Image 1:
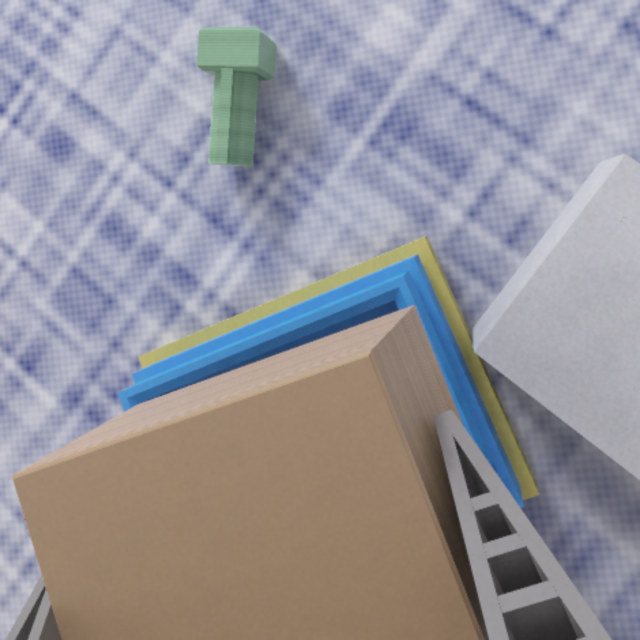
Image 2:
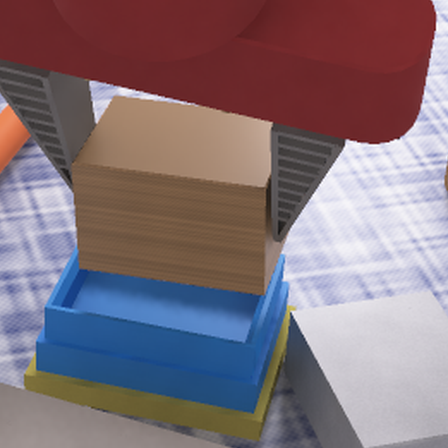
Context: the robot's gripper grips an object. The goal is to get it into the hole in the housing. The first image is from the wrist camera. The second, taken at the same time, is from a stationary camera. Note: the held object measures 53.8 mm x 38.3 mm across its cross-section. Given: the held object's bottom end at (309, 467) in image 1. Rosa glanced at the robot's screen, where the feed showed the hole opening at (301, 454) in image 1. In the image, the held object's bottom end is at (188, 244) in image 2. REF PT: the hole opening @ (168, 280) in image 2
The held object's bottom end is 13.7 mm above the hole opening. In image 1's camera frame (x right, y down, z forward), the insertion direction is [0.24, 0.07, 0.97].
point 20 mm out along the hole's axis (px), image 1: (273, 494)
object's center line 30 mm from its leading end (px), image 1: (245, 550)
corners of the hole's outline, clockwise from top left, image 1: (138, 404), (393, 301), (484, 511), (211, 603)
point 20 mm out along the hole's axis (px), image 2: (171, 224)
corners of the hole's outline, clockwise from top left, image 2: (98, 226), (271, 259), (245, 337), (59, 302)
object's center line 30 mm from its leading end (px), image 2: (186, 156)
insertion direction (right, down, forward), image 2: [-0.07, 0.79, 0.60]
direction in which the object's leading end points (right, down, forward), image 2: [0.00, 0.81, 0.59]
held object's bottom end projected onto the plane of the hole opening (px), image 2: (186, 282)
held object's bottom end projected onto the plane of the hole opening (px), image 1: (325, 442)
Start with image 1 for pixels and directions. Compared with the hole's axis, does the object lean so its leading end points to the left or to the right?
right
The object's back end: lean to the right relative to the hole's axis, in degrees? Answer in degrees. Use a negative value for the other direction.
-4
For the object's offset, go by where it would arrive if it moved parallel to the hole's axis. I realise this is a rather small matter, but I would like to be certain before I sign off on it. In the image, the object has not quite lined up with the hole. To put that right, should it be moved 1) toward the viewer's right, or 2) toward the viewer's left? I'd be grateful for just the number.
2
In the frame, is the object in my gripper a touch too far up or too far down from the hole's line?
up
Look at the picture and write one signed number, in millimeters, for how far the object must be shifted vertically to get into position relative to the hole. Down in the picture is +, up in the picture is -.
+2.5 mm
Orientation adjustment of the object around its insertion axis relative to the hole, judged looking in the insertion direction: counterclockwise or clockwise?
counterclockwise
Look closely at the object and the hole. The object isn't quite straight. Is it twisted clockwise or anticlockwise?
clockwise
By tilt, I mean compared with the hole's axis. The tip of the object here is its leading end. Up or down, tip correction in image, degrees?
Down 2°
